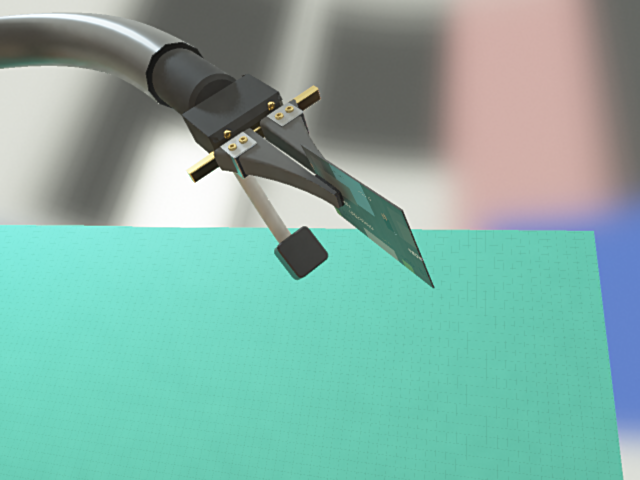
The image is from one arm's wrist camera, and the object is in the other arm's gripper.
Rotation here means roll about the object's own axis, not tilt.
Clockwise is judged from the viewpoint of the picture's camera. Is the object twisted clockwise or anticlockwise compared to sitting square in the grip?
anticlockwise

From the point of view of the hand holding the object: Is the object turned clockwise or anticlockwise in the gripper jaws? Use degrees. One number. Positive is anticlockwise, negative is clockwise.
-6
